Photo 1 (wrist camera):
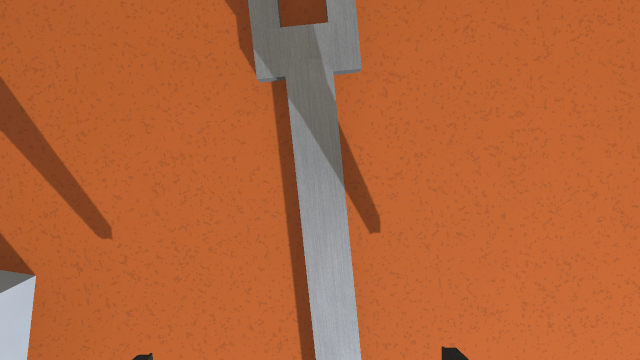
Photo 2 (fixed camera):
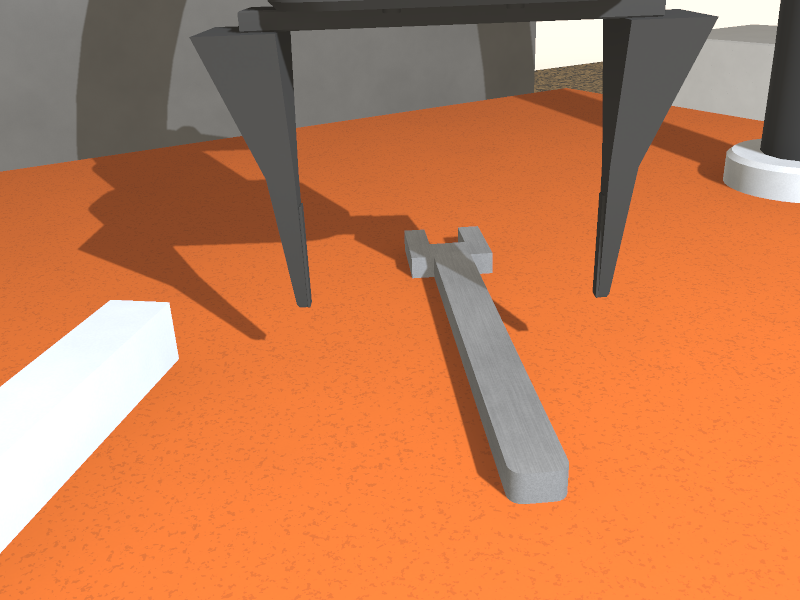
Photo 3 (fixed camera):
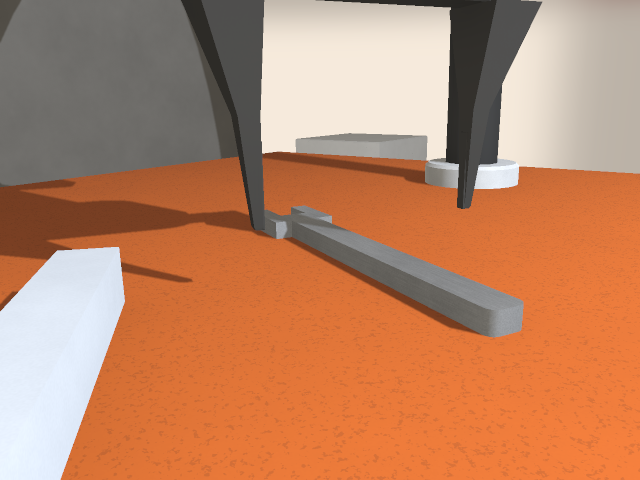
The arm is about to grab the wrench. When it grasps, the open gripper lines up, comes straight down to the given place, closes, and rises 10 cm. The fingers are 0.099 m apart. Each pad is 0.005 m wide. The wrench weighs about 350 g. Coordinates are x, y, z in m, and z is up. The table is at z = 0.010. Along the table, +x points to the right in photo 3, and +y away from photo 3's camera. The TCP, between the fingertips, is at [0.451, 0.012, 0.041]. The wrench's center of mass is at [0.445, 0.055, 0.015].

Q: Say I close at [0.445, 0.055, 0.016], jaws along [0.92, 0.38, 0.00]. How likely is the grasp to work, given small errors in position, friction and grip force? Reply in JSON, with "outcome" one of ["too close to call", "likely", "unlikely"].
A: {"outcome": "likely"}
